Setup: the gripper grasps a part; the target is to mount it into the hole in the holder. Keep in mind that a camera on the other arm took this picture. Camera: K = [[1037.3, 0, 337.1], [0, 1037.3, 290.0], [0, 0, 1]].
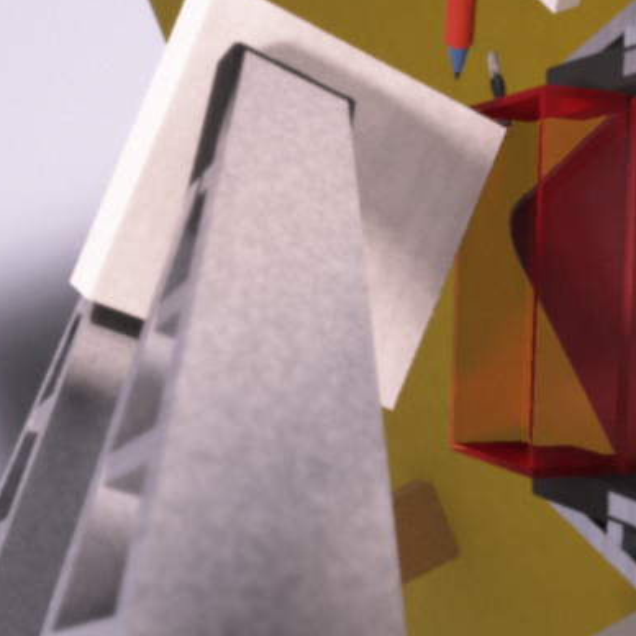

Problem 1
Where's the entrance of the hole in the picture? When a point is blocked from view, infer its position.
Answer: (493, 280)

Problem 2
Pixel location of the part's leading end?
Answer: (427, 263)

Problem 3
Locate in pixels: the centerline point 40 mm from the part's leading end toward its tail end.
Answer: (175, 151)

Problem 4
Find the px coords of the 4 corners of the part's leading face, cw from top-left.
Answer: (459, 128), (507, 129), (392, 409), (353, 386)

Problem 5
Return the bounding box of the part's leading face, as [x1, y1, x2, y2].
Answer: [353, 128, 507, 409]

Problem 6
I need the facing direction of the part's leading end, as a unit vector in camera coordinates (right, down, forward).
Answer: [0.84, 0.35, 0.42]

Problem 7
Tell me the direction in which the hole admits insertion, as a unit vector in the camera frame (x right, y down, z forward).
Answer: [0.93, 0.02, 0.37]

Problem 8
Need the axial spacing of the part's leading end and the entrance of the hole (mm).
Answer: 8.3 mm

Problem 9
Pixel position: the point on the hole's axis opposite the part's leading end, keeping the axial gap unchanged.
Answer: (441, 279)

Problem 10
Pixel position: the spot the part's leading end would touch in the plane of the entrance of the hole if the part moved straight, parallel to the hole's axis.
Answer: (478, 265)

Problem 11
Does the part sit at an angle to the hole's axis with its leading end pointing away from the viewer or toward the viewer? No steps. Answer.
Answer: Away

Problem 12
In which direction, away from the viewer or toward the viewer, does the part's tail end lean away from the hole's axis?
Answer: Toward

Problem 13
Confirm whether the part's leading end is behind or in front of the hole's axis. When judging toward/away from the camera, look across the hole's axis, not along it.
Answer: Behind

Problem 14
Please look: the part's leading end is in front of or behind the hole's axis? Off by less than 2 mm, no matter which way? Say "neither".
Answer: Behind

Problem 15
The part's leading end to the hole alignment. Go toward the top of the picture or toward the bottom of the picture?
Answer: Down

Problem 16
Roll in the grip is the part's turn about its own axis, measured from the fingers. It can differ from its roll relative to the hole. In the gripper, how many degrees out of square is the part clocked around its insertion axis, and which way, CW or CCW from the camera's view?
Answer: 31° CW

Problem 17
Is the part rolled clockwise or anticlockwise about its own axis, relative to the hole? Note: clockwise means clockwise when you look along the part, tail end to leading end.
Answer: Clockwise

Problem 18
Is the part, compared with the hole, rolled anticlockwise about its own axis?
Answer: No
